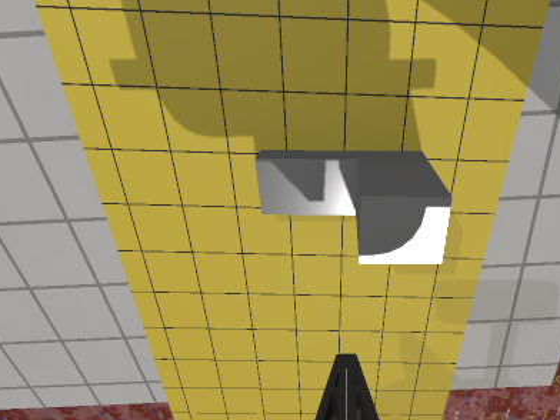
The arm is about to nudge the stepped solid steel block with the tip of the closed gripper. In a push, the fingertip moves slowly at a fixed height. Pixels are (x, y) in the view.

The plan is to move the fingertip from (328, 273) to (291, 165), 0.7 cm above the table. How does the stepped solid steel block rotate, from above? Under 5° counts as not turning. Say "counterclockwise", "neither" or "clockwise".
clockwise
